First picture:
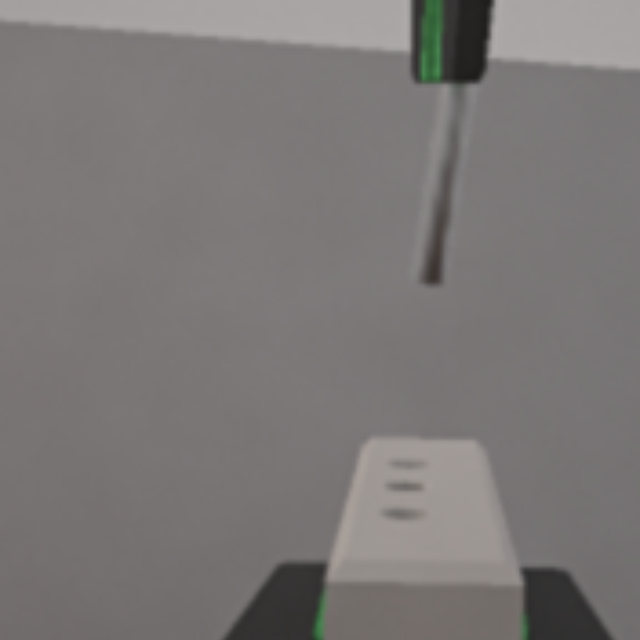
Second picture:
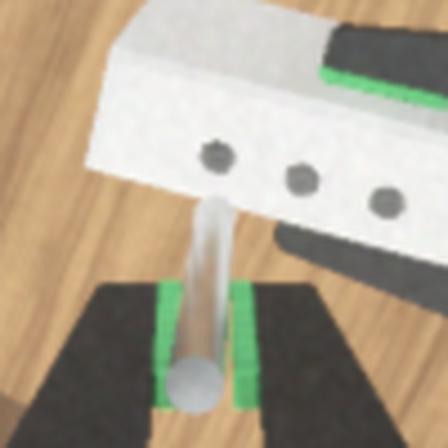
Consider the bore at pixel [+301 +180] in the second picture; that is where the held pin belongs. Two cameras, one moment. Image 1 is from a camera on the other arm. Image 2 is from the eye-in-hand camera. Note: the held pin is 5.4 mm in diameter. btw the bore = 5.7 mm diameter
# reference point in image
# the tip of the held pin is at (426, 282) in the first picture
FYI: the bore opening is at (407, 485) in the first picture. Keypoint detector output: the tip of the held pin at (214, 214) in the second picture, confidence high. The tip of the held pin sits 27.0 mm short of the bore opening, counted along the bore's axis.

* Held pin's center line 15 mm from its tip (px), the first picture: (443, 177)
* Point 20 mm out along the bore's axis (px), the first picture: (410, 338)
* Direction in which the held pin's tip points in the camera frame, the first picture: [-0.16, 0.97, 0.19]
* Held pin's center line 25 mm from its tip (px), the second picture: (207, 272)
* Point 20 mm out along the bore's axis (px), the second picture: (294, 230)
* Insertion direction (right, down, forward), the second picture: [0.14, -0.25, 0.96]
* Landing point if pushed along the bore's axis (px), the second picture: (234, 148)
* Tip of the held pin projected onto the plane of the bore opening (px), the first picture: (422, 467)
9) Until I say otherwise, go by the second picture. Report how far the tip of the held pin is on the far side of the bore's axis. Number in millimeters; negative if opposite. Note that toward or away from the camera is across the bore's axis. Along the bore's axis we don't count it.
-2.5
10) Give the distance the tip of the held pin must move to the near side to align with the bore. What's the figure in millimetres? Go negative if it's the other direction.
-2.5
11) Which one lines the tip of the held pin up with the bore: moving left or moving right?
Right
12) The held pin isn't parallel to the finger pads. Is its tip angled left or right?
Right
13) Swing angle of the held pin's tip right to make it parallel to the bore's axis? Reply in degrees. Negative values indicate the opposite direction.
3
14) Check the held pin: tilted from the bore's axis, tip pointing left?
Yes
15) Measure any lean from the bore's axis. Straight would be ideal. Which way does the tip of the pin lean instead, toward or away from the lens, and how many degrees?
Away from the lens, 8°
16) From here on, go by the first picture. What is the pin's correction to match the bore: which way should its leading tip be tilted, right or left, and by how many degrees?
Right, 8 degrees
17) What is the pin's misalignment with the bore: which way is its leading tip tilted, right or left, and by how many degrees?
Left, 8 degrees
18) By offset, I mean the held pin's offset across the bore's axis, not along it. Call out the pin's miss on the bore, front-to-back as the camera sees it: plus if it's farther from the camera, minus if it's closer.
+11.2 mm
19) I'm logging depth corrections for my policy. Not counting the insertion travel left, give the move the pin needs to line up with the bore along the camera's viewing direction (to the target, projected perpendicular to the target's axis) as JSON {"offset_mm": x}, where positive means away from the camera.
{"offset_mm": -11.2}
